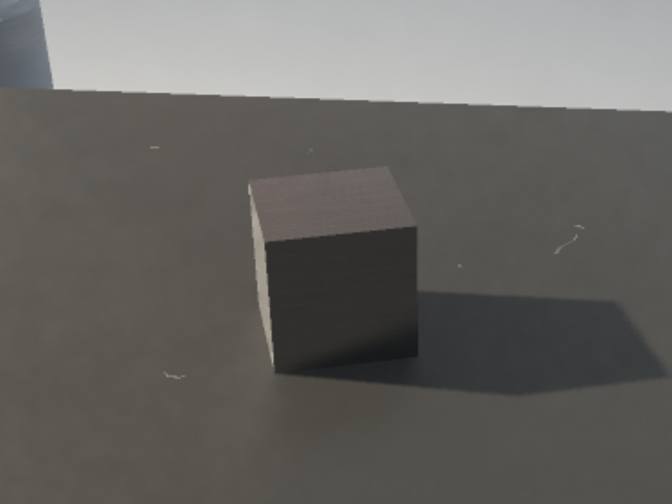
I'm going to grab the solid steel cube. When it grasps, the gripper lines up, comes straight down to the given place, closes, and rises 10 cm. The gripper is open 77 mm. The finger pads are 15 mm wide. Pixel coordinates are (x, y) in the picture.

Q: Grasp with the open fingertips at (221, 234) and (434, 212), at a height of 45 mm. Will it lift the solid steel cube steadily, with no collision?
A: Yes.
